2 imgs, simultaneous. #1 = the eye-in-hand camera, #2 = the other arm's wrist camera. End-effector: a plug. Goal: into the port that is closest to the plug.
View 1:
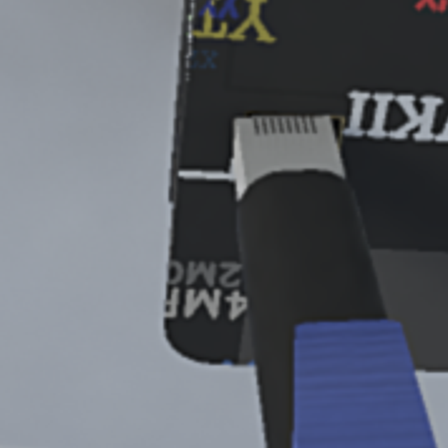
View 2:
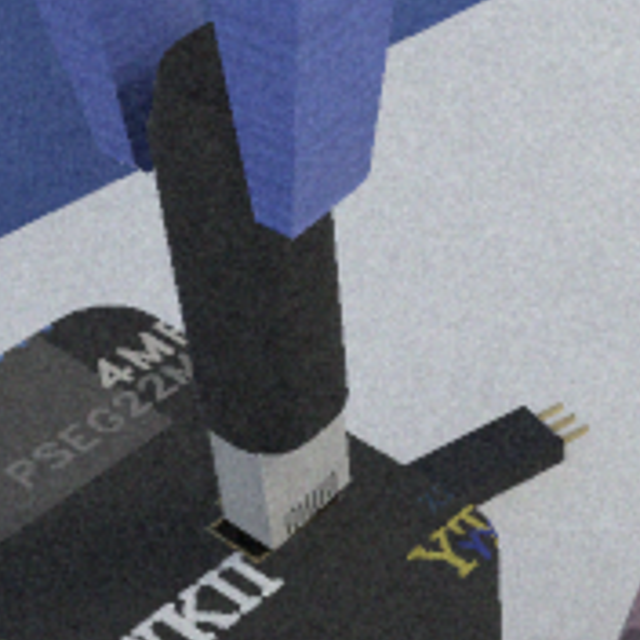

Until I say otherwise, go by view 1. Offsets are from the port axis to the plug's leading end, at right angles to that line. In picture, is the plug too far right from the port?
No

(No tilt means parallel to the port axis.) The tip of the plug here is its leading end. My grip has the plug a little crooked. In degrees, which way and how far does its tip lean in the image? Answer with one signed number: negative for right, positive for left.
5.3°

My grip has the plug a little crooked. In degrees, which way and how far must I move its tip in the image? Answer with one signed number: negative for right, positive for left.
-5.3°

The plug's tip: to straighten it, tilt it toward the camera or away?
Toward, by 5.7°.

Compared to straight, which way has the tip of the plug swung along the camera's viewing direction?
Away from the camera

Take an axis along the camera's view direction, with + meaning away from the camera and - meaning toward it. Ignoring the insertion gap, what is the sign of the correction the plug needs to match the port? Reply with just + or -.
+
